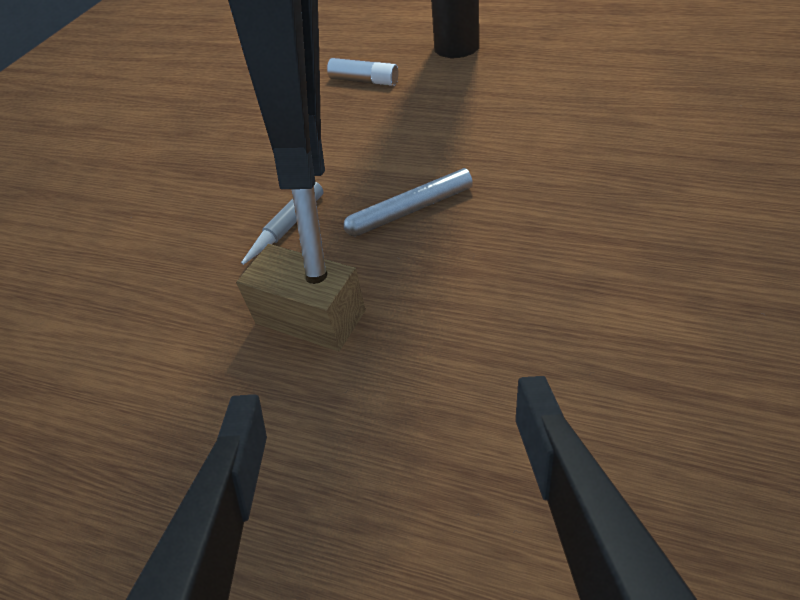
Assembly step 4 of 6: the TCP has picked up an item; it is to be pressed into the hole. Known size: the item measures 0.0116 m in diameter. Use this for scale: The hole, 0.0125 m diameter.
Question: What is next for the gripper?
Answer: Tilt the item's upper end 8° left and 17° to the near side, pivoting on its bottom. Move the item 1 mm to the far side. Then slide it straight in.
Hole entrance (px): [316, 275]
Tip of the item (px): [315, 272]
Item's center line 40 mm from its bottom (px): [305, 204]
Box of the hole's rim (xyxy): [305, 267, 326, 283]
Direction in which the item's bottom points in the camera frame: [0.06, 0.86, 0.51]
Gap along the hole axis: 4 mm
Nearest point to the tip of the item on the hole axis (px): [314, 270]
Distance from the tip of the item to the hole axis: 1 mm
